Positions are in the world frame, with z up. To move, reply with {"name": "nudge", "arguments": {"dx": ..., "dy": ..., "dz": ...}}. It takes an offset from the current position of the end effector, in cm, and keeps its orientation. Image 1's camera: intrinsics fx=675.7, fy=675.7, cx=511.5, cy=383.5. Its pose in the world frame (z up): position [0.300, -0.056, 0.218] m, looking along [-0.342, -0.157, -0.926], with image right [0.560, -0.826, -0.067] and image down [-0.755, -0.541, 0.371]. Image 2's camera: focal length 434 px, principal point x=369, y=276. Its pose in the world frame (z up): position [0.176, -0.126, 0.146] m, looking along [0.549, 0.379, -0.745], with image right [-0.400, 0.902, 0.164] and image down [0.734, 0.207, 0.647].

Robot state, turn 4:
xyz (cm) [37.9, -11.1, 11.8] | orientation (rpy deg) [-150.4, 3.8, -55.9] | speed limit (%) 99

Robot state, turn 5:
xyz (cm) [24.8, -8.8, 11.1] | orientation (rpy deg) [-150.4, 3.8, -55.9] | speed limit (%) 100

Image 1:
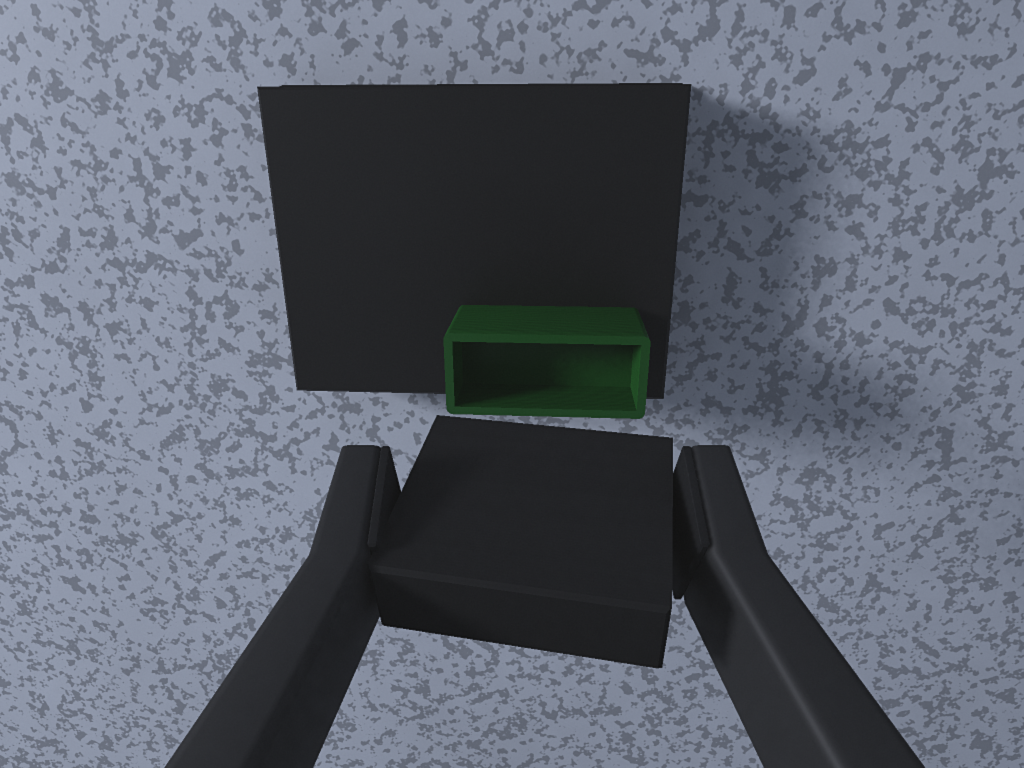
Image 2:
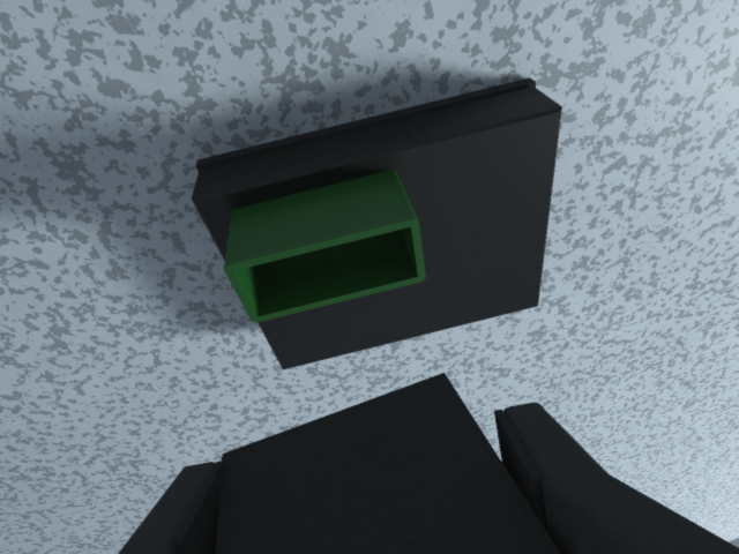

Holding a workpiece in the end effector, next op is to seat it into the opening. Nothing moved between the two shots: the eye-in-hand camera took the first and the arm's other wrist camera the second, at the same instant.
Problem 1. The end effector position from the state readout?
[24.8, -8.8, 11.1]

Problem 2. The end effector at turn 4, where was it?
[37.9, -11.1, 11.8]
